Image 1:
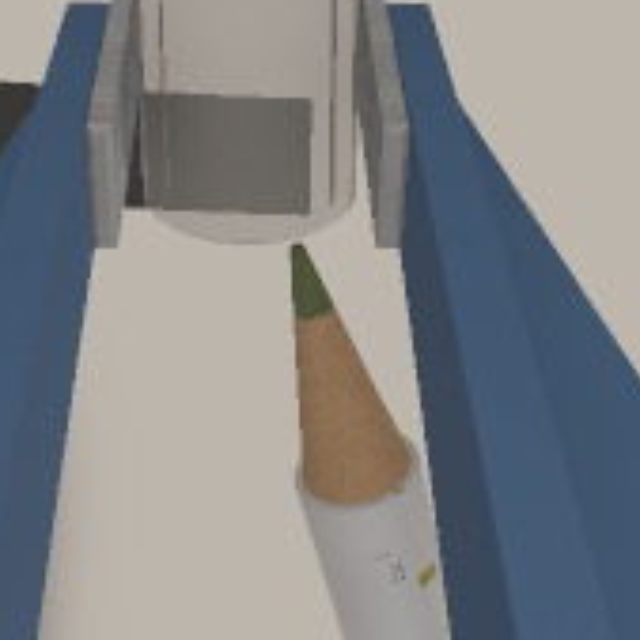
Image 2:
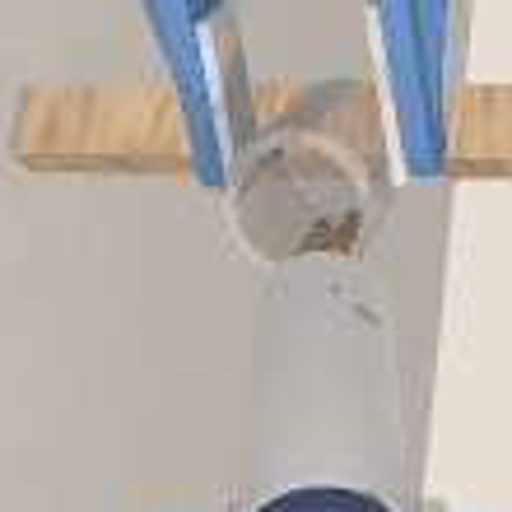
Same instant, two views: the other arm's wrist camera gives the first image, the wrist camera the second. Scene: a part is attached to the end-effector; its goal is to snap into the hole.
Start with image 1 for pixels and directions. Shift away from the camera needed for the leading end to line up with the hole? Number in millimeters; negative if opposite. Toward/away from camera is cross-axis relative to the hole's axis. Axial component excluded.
-0.5
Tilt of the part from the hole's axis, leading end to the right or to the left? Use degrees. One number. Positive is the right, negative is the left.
-12.5
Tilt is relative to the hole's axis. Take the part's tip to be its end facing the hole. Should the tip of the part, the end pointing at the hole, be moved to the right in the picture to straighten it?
Yes
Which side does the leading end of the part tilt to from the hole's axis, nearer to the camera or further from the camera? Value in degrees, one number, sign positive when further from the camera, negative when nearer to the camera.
-1.8
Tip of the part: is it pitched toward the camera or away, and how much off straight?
Toward, 1.8°
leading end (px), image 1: (296, 246)
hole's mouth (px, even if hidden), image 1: (250, 193)
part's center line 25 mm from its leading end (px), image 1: (344, 423)
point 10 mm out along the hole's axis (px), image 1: (251, 276)
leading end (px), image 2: (322, 223)
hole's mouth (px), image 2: (298, 207)
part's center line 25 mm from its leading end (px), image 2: (322, 291)
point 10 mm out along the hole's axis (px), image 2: (279, 230)
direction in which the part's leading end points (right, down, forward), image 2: [-0.01, -0.28, 0.96]
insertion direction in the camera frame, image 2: [0.21, -0.28, 0.94]
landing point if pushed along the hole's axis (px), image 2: (333, 208)
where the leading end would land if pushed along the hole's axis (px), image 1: (297, 190)
